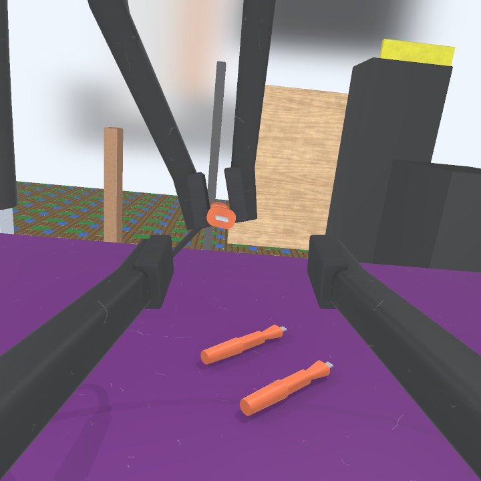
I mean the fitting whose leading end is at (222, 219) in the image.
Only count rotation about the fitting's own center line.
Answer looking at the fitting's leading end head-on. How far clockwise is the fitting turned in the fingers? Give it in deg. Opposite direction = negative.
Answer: 23.5
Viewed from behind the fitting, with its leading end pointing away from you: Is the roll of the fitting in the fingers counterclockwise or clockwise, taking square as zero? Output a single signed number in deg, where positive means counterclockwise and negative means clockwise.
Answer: 23.5
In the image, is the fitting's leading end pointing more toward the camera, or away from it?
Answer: toward
